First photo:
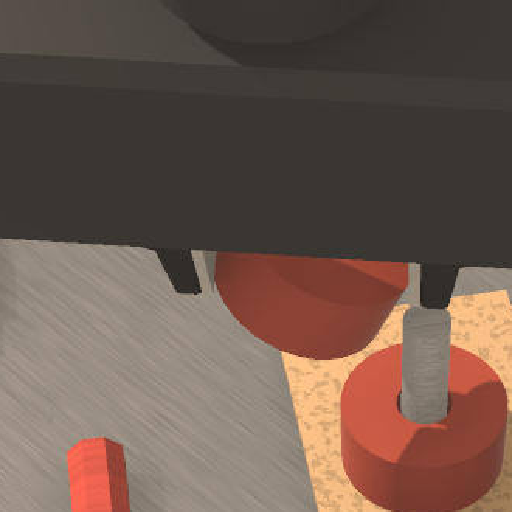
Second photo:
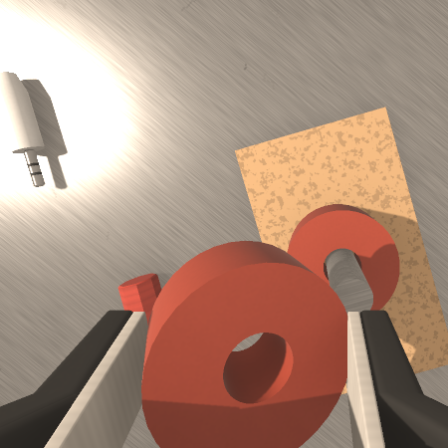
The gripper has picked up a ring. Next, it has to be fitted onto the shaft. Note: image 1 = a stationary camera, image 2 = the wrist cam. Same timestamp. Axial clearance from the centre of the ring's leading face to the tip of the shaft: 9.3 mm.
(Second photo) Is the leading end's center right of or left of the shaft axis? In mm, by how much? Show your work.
Leading end at (239, 323), shaft at (352, 298)
Gap along the axis ≈ 9.3 mm
Pushed straight on, it lands at (246, 306)
Its miss has a component of 105.4 px left
Scale that way ≈ 3.96 px/mm
Offset = 105.4 / 3.96 = 26.6 mm
So: 26.6 mm left
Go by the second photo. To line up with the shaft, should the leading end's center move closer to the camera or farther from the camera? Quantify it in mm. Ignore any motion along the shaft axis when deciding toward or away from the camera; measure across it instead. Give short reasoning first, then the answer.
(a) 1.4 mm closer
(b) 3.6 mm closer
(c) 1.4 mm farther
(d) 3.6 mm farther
The second photo: leading end at (239, 323), shaft at (352, 298)
The first photo: leading end at (299, 287), shaft at (427, 319)
Let g be the gap along the axis, d the offset away from the second photo's camera, and s the offset to the right in the second photo
s ≈ -26.6 mm
In the second photo it looks -2.4 mm out along the axis: 0.38 g + 0.86 d + 0.34 s = -2.4
In the first photo it looks 5.8 mm out along the axis: 0.7 g - 0.71 d - 0.07 s = 5.8
Solving: g = 9.3 mm, d = 3.6 mm
So: b
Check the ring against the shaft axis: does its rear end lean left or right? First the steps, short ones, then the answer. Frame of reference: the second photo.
Leading end at (239, 323)
10 mm back along its center line: (249, 345)
If it were straight, that would be at (229, 347)
The difference has a component of 19.4 px right
At about 5.06 px/mm, that's 19.4 / 5.06 = 3.8 mm
Its rear end leans asin(3.8 / 10) = 22° that way, so its leading end points left
So: right
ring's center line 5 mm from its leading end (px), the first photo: (307, 271)
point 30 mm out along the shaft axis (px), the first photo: (431, 213)
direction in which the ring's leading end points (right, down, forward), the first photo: [-0.39, 0.51, 0.77]
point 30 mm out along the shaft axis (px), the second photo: (376, 369)
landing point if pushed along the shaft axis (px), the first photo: (300, 318)
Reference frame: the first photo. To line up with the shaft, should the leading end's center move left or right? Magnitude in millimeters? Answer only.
26.9 mm right
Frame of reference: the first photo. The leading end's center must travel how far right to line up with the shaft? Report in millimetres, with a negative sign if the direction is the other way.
+26.9
